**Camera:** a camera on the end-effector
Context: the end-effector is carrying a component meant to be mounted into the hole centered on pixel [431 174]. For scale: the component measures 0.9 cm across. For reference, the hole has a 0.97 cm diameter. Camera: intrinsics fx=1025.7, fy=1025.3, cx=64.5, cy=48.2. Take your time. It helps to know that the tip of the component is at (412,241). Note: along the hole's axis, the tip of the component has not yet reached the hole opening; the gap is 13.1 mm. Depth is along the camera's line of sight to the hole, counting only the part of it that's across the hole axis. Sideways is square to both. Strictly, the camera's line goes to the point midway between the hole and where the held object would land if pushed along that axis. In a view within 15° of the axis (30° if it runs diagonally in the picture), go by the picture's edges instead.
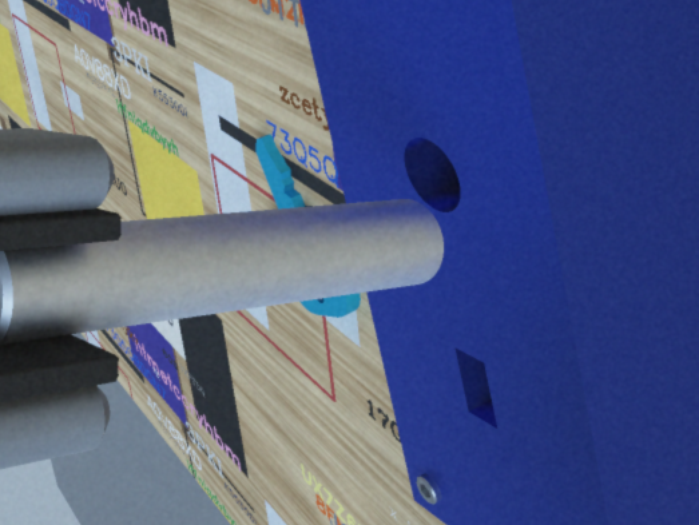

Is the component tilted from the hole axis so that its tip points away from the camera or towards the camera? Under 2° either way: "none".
away

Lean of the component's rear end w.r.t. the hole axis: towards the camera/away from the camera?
towards

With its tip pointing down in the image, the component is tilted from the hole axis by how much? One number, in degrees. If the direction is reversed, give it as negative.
12.7

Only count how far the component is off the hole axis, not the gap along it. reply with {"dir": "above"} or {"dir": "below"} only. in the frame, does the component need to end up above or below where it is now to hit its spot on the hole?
{"dir": "above"}

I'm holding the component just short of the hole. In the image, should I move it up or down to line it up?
up

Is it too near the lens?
Yes

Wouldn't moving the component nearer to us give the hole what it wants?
No

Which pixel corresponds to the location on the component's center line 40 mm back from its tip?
(99,275)

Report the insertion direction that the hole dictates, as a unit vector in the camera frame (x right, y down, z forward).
[0.90, -0.32, 0.30]

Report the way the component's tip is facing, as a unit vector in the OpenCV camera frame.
[0.86, 0.02, 0.52]

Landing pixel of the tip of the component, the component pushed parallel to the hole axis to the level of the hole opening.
(506,196)
